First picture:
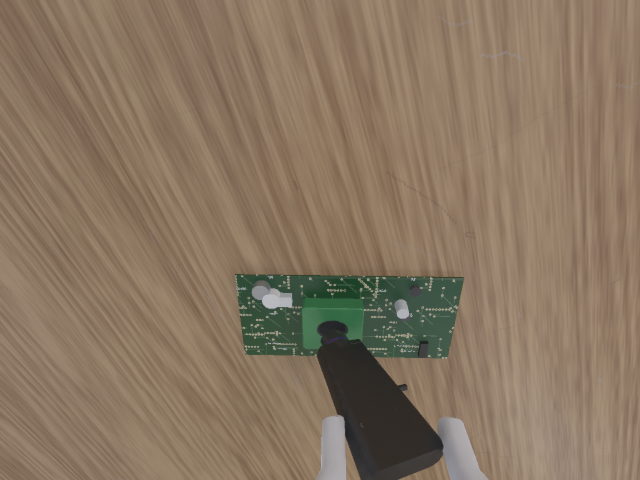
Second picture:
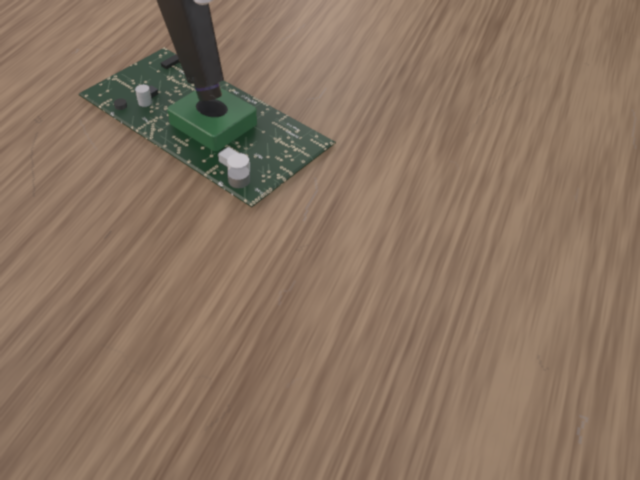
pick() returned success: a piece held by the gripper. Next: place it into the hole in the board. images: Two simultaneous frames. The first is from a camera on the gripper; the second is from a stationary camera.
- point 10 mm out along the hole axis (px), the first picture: [332, 346]
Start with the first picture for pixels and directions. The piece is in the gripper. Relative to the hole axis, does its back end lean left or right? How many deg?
right, 25°
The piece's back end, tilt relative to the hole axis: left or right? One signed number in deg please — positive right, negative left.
25
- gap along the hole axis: 4.7 mm
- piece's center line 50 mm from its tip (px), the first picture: [397, 449]
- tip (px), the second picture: [210, 97]
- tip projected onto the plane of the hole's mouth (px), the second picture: [211, 107]
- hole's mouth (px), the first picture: [332, 329]
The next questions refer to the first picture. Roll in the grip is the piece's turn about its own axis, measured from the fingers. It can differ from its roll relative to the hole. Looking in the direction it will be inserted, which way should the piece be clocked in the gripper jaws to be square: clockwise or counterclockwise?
Counterclockwise
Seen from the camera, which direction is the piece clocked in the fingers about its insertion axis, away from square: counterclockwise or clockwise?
clockwise
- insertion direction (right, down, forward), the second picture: [-0.02, 0.67, 0.74]
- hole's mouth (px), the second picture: [211, 107]
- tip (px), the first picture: [332, 337]
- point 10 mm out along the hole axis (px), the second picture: [209, 85]
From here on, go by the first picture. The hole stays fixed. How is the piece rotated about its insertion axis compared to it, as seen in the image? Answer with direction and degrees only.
clockwise 14 degrees
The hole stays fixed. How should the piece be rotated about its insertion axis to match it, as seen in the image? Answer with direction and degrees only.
counterclockwise 14 degrees
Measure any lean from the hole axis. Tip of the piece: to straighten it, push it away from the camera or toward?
Away
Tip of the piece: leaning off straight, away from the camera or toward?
Toward
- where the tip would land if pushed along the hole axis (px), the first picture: [332, 329]
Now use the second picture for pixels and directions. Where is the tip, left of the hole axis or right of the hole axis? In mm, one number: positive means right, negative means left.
0.0
